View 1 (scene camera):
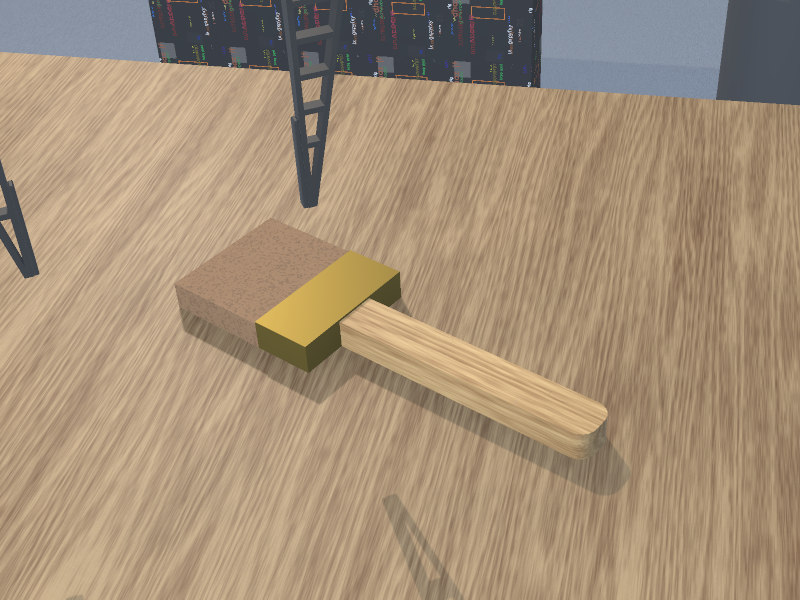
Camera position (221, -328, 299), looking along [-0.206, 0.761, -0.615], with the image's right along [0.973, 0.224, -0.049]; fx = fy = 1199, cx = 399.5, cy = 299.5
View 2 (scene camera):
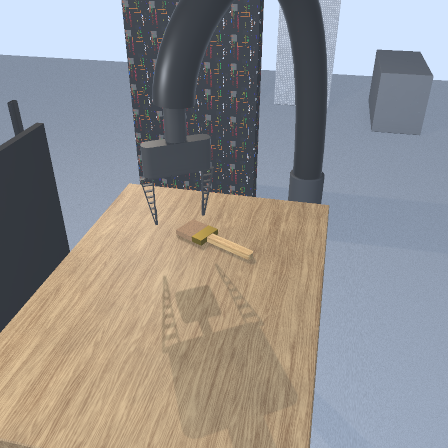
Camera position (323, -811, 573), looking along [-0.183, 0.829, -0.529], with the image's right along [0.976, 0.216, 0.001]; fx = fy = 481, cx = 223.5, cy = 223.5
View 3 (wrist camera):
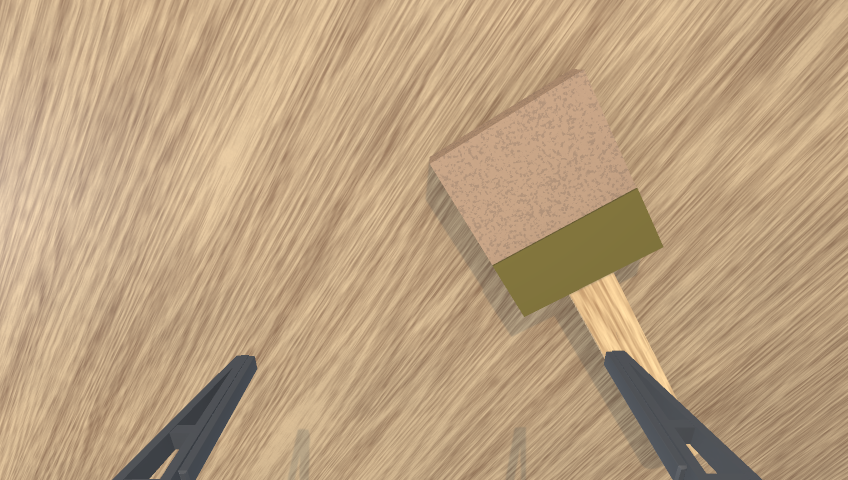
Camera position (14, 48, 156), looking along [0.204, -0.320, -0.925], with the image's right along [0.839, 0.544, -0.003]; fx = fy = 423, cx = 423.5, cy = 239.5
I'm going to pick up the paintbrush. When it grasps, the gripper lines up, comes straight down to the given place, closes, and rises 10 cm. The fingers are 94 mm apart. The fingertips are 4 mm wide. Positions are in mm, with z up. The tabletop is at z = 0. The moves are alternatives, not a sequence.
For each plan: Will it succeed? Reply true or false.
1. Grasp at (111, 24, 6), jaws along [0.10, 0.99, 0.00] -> true
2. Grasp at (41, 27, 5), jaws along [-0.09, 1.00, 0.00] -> false
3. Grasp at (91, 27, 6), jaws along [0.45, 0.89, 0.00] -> true
